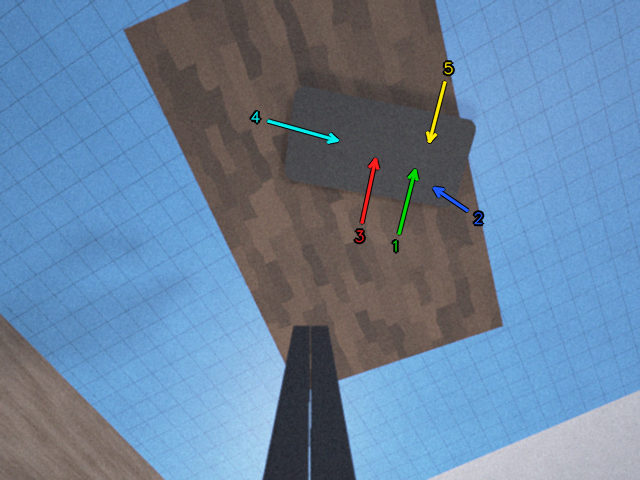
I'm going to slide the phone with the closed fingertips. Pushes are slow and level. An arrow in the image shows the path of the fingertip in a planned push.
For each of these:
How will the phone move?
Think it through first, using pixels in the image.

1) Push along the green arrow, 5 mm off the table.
Center of mass: (378, 151)
Path: (399, 233) to (415, 170)
Looking along the push, its line passes 37 mm right of the center of mass.
Pushing on the right turns it counterclockwise.
Answer: It slides, and turns counterclockwise by about 20° (seen from above).
